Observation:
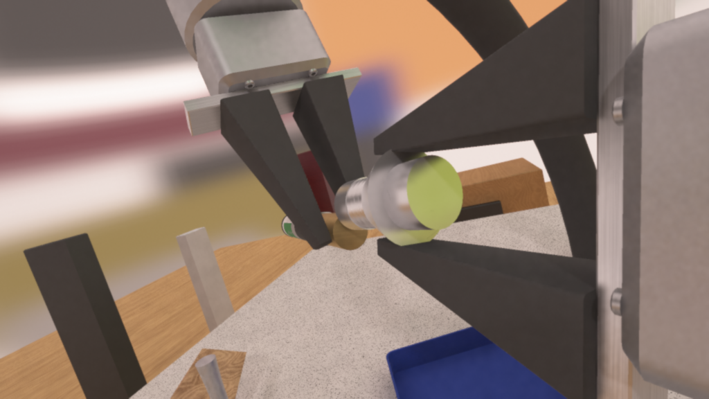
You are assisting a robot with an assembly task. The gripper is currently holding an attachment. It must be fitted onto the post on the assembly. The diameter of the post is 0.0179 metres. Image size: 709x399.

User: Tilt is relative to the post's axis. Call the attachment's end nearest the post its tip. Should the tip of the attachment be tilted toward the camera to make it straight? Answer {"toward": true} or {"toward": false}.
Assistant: {"toward": false}

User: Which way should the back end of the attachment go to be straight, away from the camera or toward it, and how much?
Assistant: Toward the camera, 7.3 degrees.

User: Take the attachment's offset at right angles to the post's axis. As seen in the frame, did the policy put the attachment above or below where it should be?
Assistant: Above

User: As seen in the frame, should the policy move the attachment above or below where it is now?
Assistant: Below

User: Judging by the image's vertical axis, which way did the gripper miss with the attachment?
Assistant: Up

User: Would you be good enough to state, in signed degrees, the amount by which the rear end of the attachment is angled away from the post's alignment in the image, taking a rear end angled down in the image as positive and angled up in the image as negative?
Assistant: -3.2°

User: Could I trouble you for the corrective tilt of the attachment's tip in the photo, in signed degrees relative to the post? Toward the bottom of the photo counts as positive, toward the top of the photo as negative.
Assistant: -3.2°

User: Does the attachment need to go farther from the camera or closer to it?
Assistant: Closer to the camera, by 1 mm.

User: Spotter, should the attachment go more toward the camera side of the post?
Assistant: Yes
